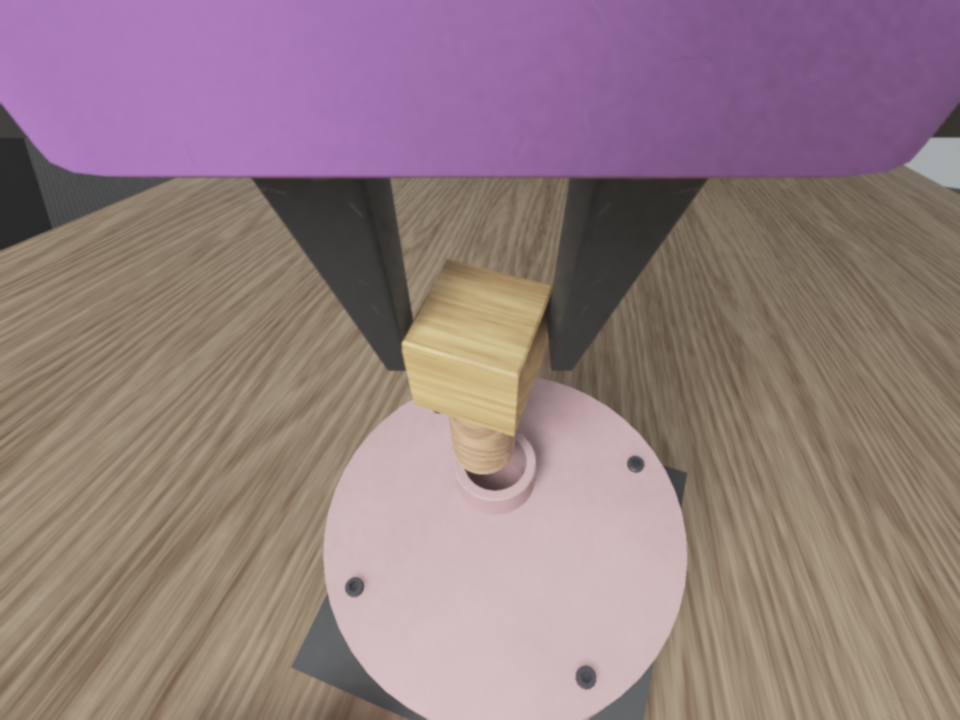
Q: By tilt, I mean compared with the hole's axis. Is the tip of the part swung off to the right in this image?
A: No.

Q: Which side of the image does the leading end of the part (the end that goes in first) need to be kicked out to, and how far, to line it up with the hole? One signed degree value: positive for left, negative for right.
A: -2°

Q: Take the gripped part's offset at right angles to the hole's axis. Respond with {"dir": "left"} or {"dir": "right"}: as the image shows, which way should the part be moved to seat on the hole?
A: {"dir": "right"}

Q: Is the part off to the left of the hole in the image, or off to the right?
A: It's off to the left.

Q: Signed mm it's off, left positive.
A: 3.1 mm
